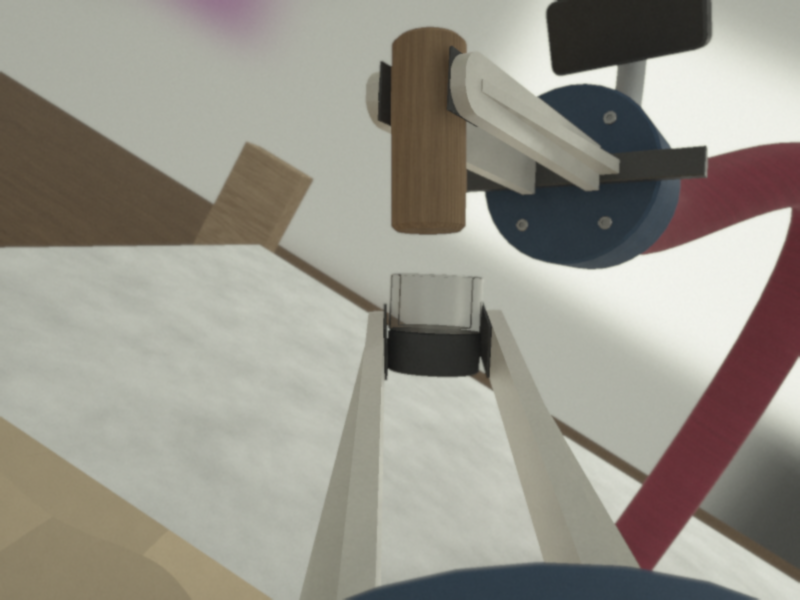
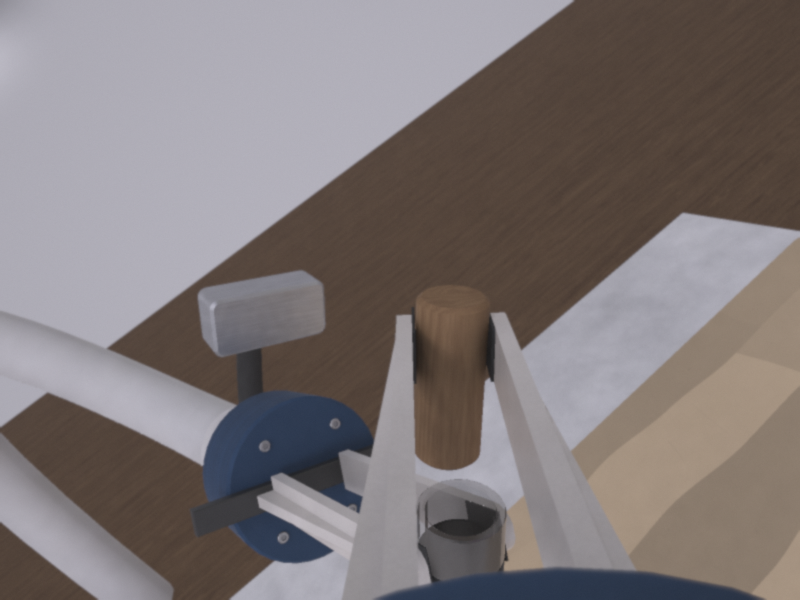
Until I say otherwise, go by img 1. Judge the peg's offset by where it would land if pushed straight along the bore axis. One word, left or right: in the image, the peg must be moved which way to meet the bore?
right

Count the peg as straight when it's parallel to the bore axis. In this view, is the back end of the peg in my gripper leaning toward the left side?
Yes

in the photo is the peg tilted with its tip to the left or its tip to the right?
right

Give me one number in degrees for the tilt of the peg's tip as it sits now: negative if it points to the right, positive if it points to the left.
-2.2°

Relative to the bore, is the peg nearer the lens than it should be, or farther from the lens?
Nearer
